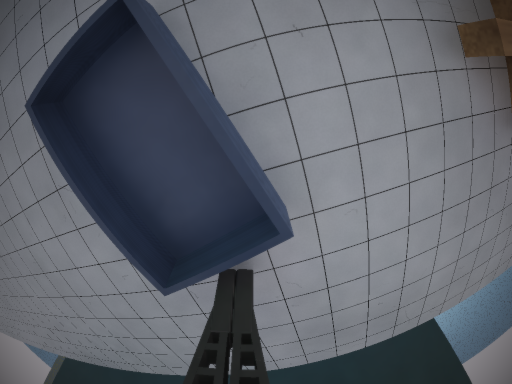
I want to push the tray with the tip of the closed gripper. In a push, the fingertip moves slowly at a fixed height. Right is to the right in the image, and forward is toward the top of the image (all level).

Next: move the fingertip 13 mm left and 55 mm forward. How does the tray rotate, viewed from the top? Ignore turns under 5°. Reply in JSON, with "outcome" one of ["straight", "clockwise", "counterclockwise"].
{"outcome": "counterclockwise"}

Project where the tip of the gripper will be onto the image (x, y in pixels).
[203, 182]

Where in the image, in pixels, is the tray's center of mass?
[148, 150]
